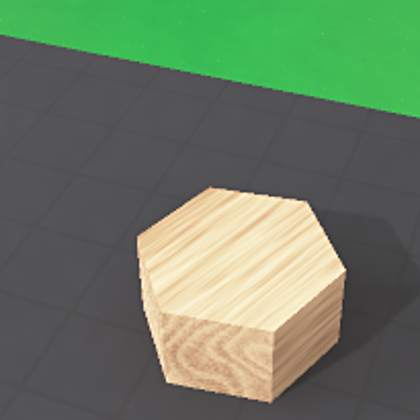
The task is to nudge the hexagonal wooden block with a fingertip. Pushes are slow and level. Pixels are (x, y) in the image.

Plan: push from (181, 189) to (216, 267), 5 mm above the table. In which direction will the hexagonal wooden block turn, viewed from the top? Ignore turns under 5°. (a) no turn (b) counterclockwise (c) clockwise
a
